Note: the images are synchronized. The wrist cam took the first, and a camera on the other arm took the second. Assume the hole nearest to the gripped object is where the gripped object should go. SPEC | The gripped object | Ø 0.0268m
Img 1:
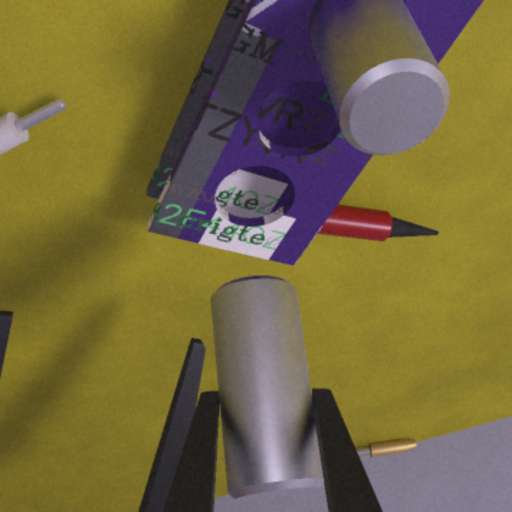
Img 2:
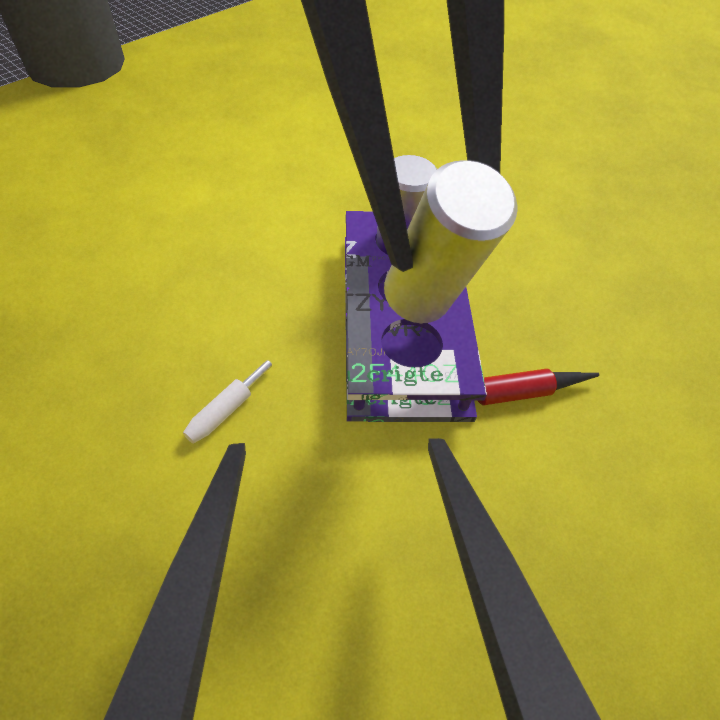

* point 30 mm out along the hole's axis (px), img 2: (421, 297)
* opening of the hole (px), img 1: (255, 197)
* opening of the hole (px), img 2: (412, 342)
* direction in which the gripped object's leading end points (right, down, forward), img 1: [-0.13, -0.92, 0.37]
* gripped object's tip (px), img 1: (253, 290)
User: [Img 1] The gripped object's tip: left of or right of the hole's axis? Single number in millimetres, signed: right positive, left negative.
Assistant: -6
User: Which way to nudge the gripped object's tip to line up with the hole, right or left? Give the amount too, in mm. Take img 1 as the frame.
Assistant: right, 6 mm
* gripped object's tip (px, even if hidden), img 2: (417, 293)
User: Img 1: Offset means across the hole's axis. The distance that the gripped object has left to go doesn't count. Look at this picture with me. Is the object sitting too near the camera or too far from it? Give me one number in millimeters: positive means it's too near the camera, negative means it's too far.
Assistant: -3 mm
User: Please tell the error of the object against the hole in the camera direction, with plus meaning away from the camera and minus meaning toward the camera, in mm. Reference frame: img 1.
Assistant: +3 mm
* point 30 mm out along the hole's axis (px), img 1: (266, 261)
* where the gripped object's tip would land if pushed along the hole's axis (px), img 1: (240, 206)
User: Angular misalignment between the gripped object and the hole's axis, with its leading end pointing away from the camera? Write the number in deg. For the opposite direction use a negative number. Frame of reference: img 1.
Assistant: -17
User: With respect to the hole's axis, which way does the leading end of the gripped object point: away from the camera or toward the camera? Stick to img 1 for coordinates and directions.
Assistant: toward
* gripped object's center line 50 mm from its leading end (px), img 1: (272, 453)
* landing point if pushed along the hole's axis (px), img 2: (405, 352)
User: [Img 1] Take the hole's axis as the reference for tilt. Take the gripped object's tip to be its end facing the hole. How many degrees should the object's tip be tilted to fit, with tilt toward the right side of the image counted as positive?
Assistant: -2°
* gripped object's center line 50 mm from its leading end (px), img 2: (461, 217)
